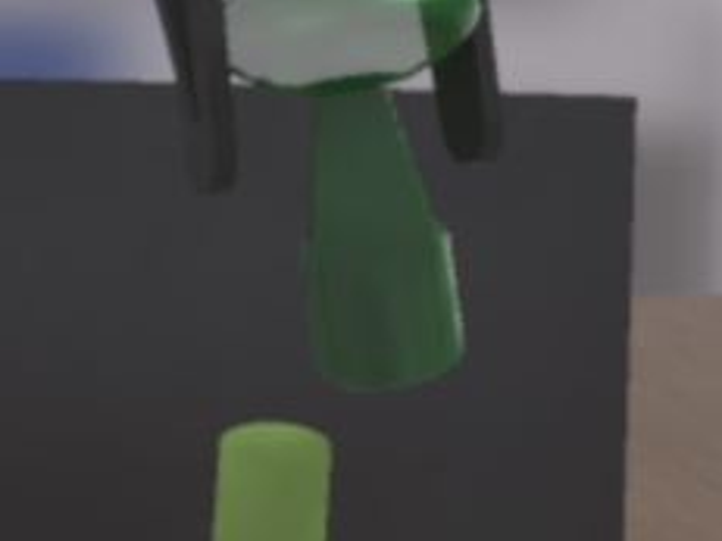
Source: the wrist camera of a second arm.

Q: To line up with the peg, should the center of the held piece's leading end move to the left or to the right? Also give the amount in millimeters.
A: 12.8 mm left
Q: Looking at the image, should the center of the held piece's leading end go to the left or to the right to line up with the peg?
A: Left
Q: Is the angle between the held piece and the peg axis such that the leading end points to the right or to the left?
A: Right
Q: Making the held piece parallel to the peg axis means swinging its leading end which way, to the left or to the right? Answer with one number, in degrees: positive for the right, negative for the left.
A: -11.9
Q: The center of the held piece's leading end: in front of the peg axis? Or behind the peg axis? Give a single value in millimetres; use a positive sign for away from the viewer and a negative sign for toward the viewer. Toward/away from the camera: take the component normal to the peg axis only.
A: -2.3
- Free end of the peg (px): (275, 443)
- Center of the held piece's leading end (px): (389, 357)
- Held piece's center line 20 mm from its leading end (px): (365, 190)
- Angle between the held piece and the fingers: 15.1 degrees
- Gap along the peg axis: 11.6 mm
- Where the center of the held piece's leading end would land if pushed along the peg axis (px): (382, 458)
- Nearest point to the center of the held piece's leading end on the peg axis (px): (282, 344)
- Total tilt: 13.2 degrees
